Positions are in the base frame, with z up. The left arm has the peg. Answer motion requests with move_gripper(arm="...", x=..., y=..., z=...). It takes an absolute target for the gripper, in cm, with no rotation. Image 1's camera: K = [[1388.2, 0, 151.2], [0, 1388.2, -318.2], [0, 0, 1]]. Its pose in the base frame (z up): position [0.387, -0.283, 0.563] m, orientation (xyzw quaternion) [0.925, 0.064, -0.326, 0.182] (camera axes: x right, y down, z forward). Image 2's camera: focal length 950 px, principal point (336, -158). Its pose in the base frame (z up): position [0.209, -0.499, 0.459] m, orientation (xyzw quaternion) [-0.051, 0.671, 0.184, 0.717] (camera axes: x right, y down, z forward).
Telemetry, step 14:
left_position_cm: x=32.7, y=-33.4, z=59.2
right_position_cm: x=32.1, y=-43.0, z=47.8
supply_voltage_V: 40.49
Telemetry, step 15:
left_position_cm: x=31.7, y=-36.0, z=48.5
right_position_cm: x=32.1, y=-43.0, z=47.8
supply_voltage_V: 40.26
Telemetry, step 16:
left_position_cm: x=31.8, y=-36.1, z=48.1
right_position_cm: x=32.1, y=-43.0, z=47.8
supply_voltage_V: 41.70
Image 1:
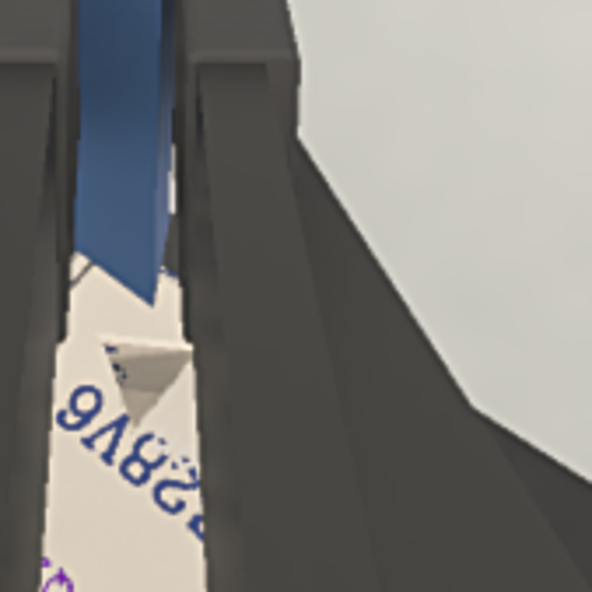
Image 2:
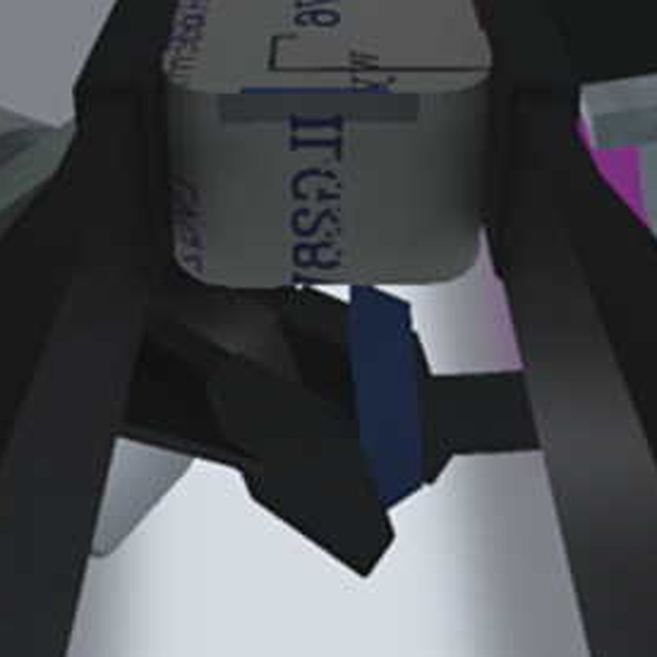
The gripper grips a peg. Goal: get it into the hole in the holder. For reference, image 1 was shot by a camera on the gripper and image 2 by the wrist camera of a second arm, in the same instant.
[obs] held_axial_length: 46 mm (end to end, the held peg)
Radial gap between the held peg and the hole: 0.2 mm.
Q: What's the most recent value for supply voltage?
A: 41.70 V

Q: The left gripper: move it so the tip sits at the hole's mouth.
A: move_gripper(arm="left", x=31.6, y=-38.1, z=47.6)
